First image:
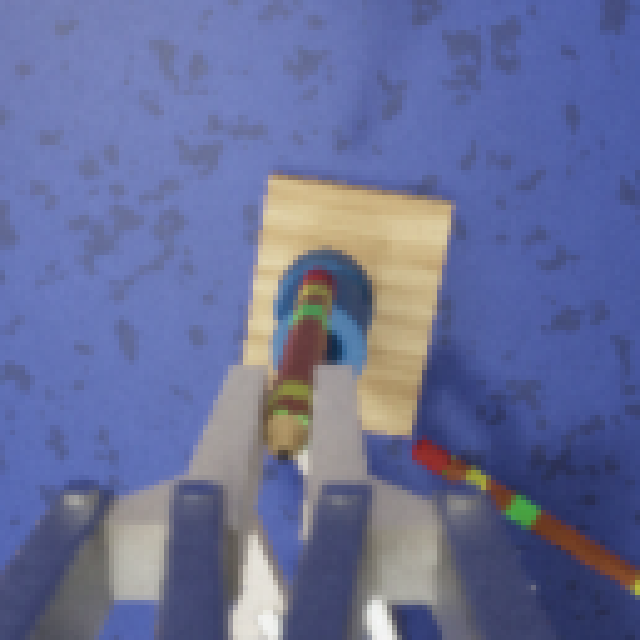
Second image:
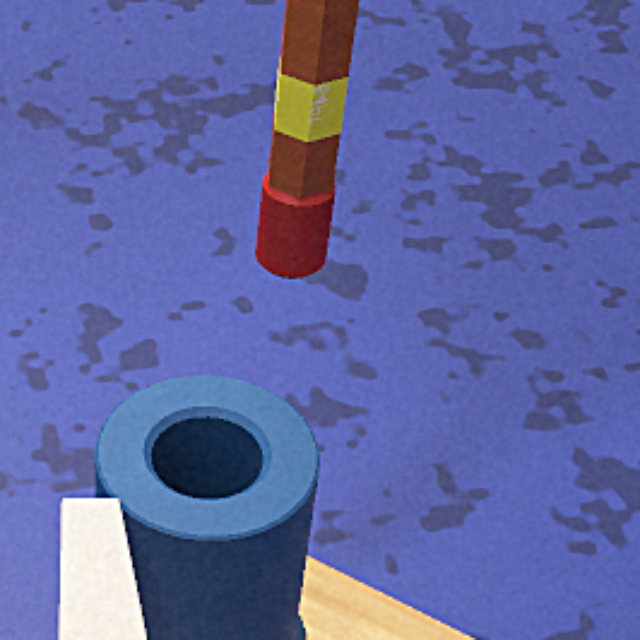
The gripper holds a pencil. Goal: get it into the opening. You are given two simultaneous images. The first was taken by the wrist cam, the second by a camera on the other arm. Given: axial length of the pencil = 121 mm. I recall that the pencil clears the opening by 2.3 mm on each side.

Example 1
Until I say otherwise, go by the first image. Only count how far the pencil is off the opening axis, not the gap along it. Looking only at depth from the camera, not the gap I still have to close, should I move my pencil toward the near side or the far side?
Toward the far side.

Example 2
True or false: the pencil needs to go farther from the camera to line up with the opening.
True

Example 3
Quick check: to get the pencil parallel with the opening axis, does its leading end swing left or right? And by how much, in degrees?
left, 1 degree
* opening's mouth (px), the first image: (318, 352)
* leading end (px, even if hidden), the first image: (318, 283)
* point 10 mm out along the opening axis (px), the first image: (317, 364)
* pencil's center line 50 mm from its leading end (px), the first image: (307, 335)
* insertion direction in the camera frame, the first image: [0.00, -0.32, 0.95]
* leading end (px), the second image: (289, 262)
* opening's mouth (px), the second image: (207, 452)
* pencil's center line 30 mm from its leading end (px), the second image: (317, 35)
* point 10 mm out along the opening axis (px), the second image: (211, 391)
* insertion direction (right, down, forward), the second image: [0.01, 0.67, 0.74]
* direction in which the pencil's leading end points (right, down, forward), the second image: [-0.01, 0.71, 0.71]
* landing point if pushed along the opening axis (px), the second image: (281, 335)
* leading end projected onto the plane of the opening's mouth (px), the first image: (320, 271)

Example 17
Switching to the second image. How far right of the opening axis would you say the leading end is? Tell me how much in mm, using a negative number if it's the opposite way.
8

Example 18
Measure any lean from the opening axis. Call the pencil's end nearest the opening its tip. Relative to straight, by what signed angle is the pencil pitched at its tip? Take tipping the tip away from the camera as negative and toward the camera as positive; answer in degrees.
+3°

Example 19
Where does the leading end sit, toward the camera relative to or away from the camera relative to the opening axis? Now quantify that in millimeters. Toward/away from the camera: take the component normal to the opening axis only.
away, 21 mm

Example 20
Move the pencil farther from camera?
No
